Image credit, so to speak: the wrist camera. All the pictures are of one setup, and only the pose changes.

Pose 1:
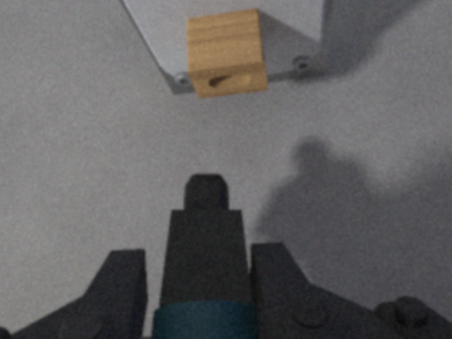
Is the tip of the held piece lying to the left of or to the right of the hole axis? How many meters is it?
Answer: Left, 0.0062 m

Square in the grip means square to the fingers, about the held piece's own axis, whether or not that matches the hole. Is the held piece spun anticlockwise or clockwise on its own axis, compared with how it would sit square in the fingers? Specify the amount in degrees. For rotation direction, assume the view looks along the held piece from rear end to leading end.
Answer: 0°

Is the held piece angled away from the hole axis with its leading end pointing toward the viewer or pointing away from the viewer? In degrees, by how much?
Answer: Away, 11°

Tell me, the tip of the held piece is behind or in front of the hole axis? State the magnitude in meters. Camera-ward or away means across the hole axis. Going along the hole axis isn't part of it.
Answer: Behind, 0.0063 m

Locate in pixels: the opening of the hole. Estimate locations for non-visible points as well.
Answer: (229,81)

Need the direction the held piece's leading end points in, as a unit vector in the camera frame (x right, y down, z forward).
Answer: [-0.03, -0.80, 0.60]

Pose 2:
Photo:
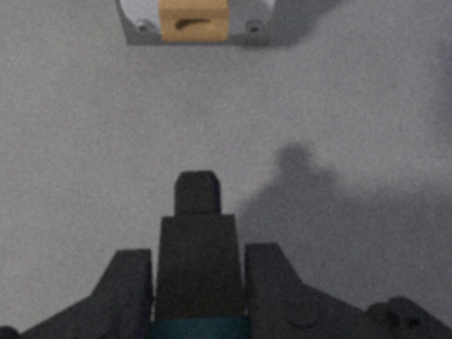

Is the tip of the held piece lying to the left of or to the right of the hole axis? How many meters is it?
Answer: 0.0000 m

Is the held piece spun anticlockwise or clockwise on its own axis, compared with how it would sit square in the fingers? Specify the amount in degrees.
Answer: 0°

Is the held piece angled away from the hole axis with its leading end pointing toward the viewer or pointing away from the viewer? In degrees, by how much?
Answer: 0°

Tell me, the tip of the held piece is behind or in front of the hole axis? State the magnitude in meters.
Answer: 0.0000 m

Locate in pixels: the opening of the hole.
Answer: (194,25)

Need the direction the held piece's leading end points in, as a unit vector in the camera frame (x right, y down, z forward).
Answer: [-0.06, -0.91, 0.42]

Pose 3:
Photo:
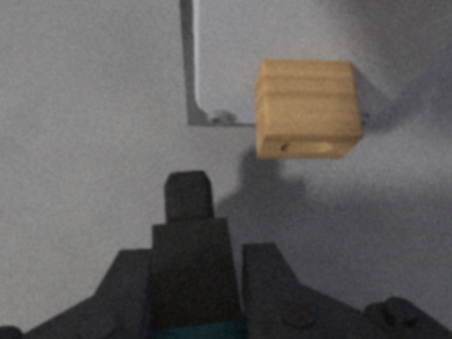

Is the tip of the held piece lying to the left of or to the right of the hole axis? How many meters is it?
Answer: Left, 0.0236 m

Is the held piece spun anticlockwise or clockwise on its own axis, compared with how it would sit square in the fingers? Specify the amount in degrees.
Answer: 0°

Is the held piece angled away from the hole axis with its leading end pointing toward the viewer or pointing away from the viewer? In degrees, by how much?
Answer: Toward, 7°

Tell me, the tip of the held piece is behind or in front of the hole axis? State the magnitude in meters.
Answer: Behind, 0.0088 m

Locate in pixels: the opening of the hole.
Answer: (307,147)

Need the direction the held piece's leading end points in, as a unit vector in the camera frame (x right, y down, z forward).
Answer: [-0.11, -0.95, 0.29]

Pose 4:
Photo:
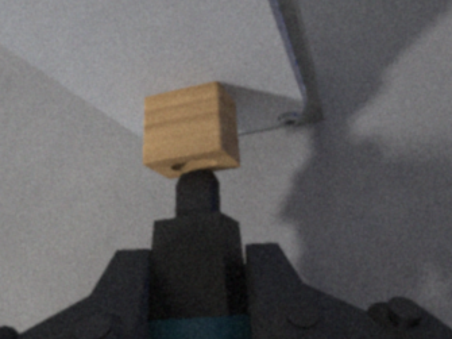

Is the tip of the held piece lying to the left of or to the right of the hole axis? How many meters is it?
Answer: Right, 0.0007 m

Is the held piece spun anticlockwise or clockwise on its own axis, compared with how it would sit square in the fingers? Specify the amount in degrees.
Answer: Anticlockwise, 24°

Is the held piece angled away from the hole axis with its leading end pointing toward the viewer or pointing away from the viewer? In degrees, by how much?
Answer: Away, 1°

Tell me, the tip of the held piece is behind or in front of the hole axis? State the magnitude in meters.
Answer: Behind, 0.0026 m

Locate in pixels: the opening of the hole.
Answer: (193,165)

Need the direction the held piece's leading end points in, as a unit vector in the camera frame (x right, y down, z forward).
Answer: [-0.06, -0.90, 0.43]

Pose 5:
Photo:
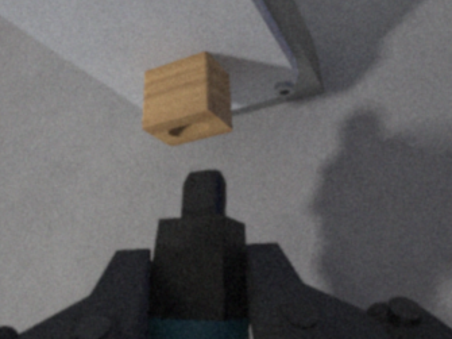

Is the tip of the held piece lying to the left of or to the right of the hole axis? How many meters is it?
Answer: Right, 0.0034 m

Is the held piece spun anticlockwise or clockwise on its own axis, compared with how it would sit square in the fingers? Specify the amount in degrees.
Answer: Anticlockwise, 29°

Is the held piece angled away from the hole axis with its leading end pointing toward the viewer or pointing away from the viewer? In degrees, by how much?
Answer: Toward, 2°

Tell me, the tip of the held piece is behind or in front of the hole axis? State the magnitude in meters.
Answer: In front, 0.0022 m

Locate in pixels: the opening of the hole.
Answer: (188,130)

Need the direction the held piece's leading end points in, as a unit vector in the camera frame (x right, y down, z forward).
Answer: [0.01, -0.92, 0.40]

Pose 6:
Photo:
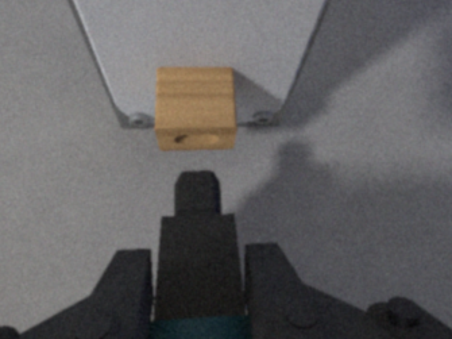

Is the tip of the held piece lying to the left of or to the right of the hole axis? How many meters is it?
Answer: 0.0000 m

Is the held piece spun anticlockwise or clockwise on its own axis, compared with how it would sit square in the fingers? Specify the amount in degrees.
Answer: 0°

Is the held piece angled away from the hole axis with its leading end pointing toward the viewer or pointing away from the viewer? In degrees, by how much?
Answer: 0°

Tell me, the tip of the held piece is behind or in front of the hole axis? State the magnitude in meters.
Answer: 0.0000 m

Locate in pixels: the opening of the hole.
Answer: (196,139)

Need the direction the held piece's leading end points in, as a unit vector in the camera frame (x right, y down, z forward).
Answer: [-0.06, -0.90, 0.43]

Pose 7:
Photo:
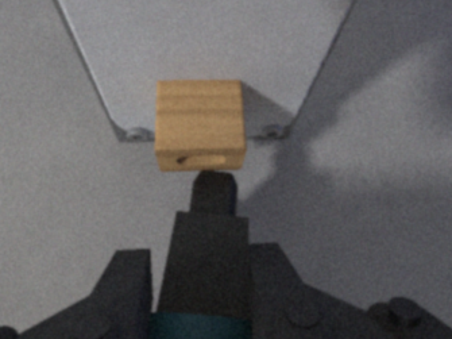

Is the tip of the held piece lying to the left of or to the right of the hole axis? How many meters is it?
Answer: Right, 0.0031 m

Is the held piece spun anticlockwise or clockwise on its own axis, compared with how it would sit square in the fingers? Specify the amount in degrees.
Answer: 0°

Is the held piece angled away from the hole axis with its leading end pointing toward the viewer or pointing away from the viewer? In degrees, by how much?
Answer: Away, 2°

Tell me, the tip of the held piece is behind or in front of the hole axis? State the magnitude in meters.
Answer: Behind, 0.0068 m

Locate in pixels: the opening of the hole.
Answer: (201,160)

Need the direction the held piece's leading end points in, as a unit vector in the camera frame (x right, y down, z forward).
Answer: [0.08, -0.89, 0.46]
